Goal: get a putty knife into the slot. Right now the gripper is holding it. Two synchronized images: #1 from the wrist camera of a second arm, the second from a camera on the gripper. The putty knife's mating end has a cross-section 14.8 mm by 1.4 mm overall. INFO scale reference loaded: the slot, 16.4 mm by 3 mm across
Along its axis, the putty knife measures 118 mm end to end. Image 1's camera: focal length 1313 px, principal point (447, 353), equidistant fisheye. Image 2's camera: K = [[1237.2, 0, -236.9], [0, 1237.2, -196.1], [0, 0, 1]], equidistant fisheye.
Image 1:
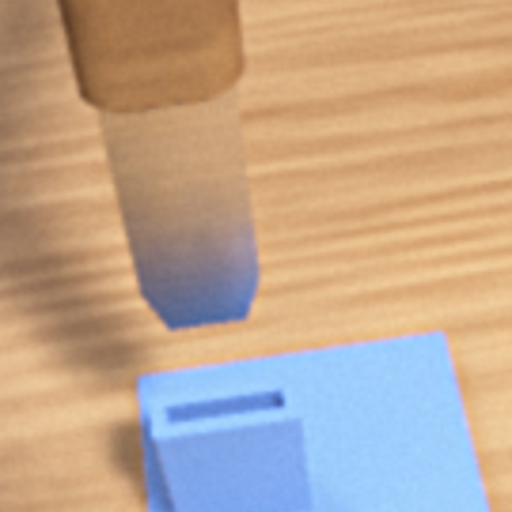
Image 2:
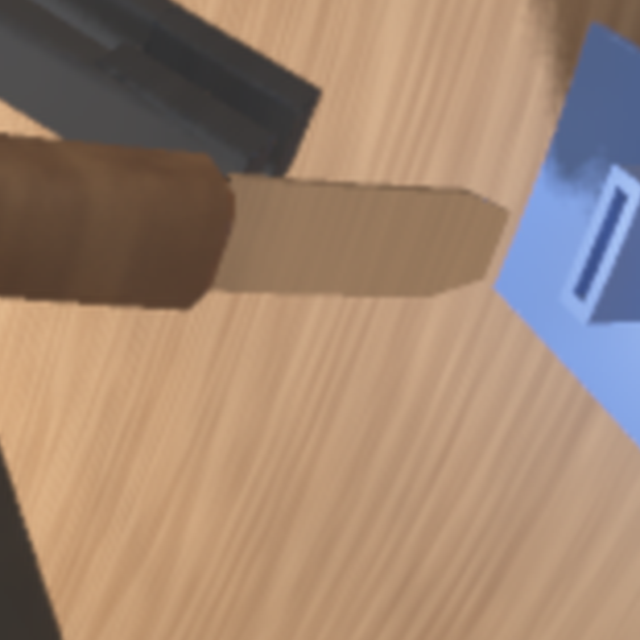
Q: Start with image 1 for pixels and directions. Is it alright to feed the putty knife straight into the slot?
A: Yes. It's lined up and straight, so slide it straight in.
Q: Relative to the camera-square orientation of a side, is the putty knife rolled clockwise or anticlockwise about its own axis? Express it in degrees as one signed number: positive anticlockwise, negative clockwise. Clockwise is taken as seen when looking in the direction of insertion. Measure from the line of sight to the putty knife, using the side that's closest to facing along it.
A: -4
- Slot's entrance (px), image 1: (224, 407)
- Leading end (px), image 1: (208, 323)
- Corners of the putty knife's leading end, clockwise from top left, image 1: (169, 327), (246, 315), (246, 319), (169, 331)
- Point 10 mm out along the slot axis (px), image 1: (216, 364)
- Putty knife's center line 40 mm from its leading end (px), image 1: (164, 87)
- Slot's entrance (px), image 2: (600, 245)
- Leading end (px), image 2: (496, 244)
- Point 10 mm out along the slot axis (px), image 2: (546, 245)
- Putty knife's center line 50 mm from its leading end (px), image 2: (141, 228)
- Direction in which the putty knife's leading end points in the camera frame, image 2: [0.99, 0.16, 0.03]
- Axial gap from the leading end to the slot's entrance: 19 mm
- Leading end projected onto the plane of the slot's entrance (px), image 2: (600, 245)
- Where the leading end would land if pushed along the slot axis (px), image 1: (224, 407)
